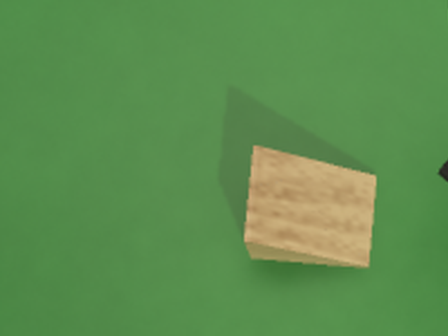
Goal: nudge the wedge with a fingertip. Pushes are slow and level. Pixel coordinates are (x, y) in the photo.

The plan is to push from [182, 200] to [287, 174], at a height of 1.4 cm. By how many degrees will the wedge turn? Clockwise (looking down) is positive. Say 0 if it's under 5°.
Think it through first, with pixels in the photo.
In the photo, it goes mostly right.
The center of mass is at [296, 210].
The push's line passes above the center of mass.
Pushing right, above the center of mass, turns it clockwise.
Answer: 36
